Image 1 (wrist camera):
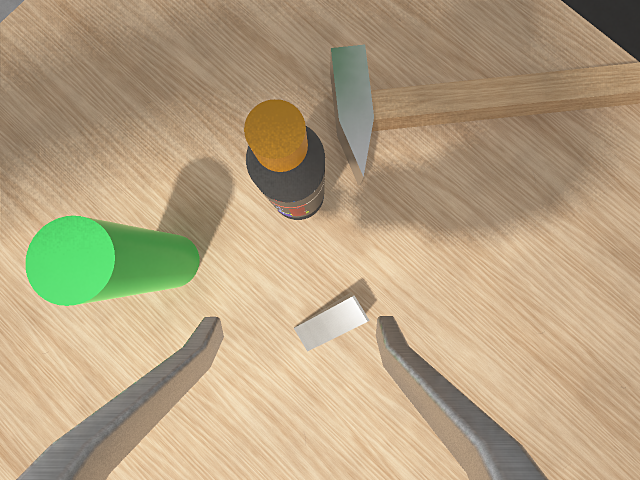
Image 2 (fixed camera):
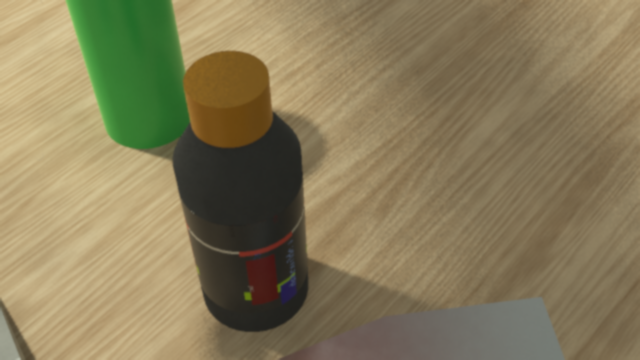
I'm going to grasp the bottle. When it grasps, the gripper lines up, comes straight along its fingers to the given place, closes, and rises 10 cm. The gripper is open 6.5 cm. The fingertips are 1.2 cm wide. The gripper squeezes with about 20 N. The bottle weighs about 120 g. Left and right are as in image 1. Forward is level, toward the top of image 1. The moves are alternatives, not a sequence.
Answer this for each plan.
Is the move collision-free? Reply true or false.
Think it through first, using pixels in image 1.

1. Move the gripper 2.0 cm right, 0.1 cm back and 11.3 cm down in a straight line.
Path of the gripper's tip: (299, 327) to (335, 297)
Height above the table: 12.2 cm to 0.9 cm
Nothing is in the way.
Answer: true

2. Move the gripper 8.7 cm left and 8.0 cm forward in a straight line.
Path of the gripper's tip: (299, 327) to (105, 144)
Height above the table: 12.2 cm to 12.2 cm
Nothing is in the way.
Answer: true
